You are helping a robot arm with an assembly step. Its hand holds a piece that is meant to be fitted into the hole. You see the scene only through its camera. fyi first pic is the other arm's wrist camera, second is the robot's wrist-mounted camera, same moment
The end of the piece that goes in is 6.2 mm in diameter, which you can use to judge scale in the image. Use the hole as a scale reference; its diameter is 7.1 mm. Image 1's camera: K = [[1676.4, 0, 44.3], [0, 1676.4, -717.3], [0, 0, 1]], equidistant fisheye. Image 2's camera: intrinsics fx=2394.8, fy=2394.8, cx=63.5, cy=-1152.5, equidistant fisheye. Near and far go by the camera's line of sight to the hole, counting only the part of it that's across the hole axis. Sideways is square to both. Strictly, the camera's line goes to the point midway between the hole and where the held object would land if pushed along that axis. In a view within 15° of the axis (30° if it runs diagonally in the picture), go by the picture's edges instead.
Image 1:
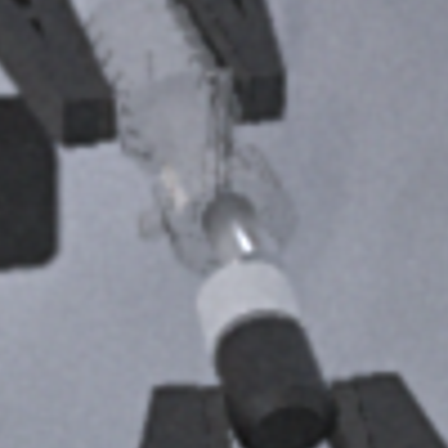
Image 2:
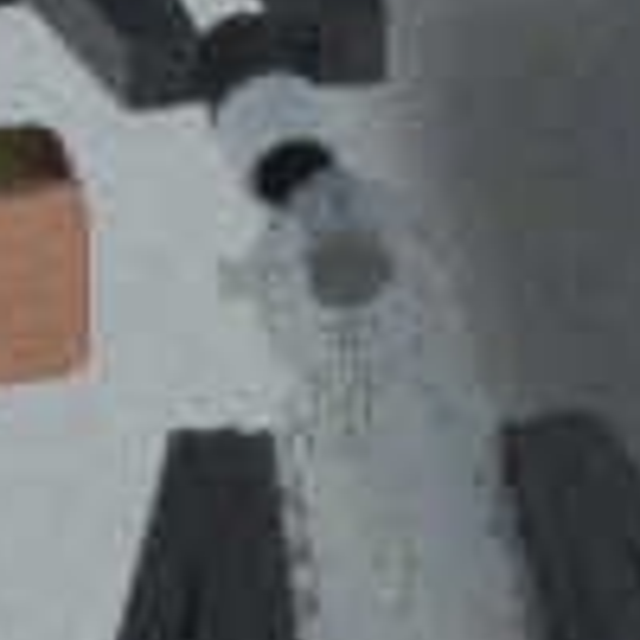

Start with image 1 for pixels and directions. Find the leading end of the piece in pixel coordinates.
(256, 271)

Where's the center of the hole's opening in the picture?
(243, 296)

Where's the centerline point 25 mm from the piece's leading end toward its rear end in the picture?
(196, 155)

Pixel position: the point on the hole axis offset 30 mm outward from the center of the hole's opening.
(198, 161)

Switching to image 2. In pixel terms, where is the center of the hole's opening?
(294, 174)

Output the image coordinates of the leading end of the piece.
(334, 198)

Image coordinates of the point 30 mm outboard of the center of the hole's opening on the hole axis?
(377, 366)

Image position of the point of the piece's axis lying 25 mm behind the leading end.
(368, 376)

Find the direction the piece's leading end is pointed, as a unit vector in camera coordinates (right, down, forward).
[0.00, 0.00, 1.00]

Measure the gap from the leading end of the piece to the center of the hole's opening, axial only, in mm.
4.6

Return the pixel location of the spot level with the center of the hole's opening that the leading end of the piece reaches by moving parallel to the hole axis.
(322, 172)

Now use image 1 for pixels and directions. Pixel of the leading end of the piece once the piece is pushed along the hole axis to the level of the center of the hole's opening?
(265, 294)

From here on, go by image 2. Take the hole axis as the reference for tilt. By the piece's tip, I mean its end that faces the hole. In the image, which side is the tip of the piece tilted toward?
Right

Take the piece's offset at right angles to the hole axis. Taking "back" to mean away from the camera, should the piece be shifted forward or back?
forward

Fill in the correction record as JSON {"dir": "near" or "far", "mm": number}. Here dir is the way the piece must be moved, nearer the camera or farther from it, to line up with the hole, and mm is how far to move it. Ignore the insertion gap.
{"dir": "near", "mm": 0.9}

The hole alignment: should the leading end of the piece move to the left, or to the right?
left

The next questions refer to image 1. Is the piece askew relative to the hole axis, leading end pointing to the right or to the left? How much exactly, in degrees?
5.3° right
